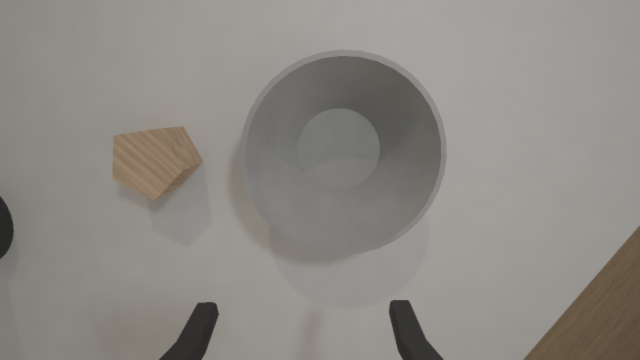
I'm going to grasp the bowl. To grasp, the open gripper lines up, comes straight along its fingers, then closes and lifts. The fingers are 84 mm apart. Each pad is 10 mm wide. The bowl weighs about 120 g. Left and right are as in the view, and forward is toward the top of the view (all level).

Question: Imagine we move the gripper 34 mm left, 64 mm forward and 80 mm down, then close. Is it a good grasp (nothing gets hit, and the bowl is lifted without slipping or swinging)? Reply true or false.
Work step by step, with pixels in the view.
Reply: Open fingertips: (200, 157) and (320, 155)
Their height above the table: 37 mm
Way in: clear.
The fingers overlap it by 20 mm from their tips.
Width at the pads: 13 mm
Once gripped, the pads press on it about 15° from head-on.
Weight: about 120 g
Center of mass: (340, 153)
That's more twist than the pads can resist.
Answer: false

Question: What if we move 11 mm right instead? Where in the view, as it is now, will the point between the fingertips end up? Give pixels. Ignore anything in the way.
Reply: (325, 308)

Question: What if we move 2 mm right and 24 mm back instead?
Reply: (308, 350)

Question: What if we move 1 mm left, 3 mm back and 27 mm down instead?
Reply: (304, 283)
